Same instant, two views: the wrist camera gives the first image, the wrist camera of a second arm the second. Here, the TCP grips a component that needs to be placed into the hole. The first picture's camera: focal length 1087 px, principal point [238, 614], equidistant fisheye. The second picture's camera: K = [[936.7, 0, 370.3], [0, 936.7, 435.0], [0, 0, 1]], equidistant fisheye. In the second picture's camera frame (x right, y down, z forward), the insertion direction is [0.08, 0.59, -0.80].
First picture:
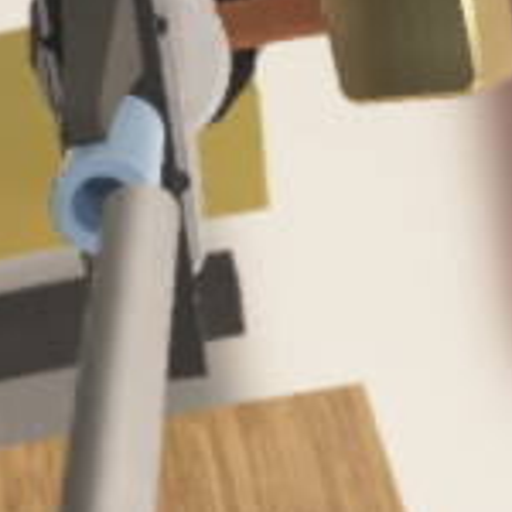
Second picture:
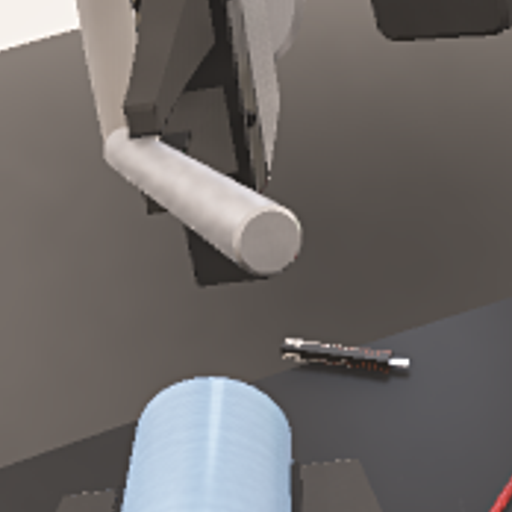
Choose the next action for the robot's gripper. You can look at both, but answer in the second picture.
Swing the component's back end 20.5° right and 11.6° closer to the camera, pivoting on its tip. Move the component 4.9 mm left and 9.1 mm farther from the camera. Then slide it straight in.
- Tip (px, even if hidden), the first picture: [141, 209]
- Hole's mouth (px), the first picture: [103, 205]
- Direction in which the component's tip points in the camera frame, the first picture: [0.02, -0.88, 0.48]
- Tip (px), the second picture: [269, 242]
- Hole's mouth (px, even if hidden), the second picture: [213, 440]
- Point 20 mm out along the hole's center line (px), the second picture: [222, 339]
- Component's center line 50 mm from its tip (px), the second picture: [165, 174]
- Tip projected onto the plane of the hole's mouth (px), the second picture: [267, 366]
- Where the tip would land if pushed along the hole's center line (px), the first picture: [149, 153]
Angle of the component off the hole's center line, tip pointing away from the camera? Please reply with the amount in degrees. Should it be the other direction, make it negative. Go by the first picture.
-23.4
